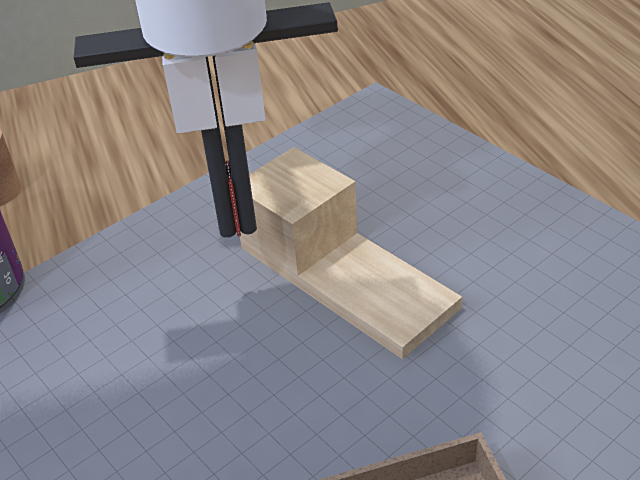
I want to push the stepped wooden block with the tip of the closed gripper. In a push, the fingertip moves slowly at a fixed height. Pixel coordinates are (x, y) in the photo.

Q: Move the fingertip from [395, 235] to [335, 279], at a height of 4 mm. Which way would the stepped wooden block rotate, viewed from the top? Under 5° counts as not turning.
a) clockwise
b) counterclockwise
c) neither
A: a
